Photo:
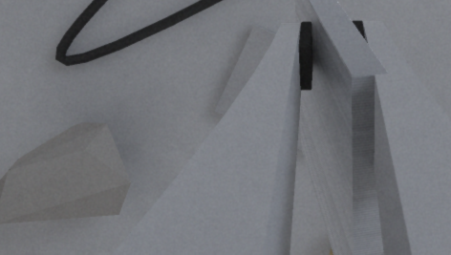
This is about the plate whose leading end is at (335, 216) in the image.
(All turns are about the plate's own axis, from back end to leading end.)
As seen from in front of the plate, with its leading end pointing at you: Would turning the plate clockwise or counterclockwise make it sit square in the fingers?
counterclockwise
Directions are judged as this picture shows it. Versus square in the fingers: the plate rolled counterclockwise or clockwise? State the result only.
counterclockwise
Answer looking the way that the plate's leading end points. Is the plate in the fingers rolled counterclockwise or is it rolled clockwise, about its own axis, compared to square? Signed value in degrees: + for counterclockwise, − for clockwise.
11
